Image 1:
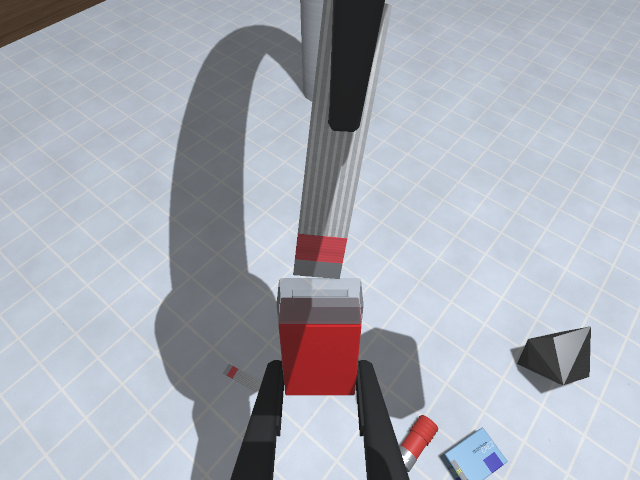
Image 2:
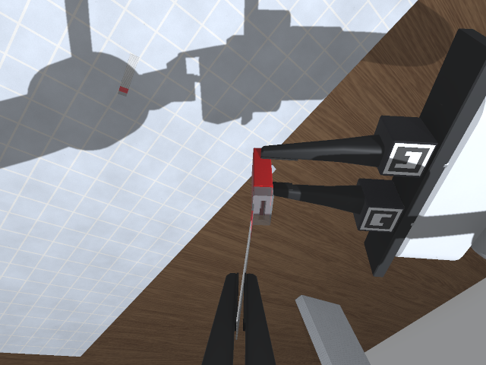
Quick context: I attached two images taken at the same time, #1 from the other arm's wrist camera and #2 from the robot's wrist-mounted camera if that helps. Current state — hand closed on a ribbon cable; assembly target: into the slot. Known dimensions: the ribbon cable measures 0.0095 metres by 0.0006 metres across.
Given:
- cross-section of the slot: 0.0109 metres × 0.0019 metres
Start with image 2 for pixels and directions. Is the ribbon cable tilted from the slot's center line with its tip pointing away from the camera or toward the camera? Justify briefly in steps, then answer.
If it were straight, the ribbon cable would be seen about 47° from end-on
It's seen about 40° from end-on
Its back end leans 47 - 40 = 7° toward the camera, so its tip points away from the camera
So: Away
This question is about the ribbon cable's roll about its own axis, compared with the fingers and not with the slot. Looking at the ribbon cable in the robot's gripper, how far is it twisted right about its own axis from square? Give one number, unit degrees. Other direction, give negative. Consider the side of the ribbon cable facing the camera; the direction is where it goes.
0
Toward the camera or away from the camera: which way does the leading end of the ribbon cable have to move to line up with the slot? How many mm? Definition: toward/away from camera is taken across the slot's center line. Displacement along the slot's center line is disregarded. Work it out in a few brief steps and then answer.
Image 2: tip at [252, 213], slot at [262, 211]
Image 1: tip at [316, 276], slot at [320, 292]
Let g be the gap along the axis, d the offset away from image 2's camera, and s the offset to the right in image 2
s ≈ -3.7 mm
In image 2 it looks 0.8 mm out along the axis: 0.72 g + 0.69 d + 0.01 s = 0.8
In image 1 it looks -0.7 mm across the axis (right is positive): -1.0 d + 0.07 s = -0.7
Solving: g = 0.7 mm, d = 0.4 mm
So: Toward, 0.4 mm
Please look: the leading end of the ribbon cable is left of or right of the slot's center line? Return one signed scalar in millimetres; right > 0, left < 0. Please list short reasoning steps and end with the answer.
Tip at [252, 213], slot at [262, 211]
Gap along the axis ≈ 0.8 mm
Pushed straight in, it lands at [252, 212]
Its miss has a component of 9.3 px left
Scale that way ≈ 2.53 px/mm
Offset = 9.3 / 2.53 = 3.7 mm
So: -3.7
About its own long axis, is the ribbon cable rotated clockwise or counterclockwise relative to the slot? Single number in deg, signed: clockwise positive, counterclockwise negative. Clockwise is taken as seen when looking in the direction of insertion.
-1
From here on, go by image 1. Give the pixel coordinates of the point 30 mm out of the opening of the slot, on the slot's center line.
[320, 155]
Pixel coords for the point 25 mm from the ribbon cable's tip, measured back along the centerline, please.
[333, 162]
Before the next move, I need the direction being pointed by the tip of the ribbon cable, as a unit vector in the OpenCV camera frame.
[-0.12, 0.82, 0.56]
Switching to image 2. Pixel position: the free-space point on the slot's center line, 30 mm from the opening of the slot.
[264, 278]
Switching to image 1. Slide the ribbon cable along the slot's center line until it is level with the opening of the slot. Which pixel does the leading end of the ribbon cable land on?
[316, 278]
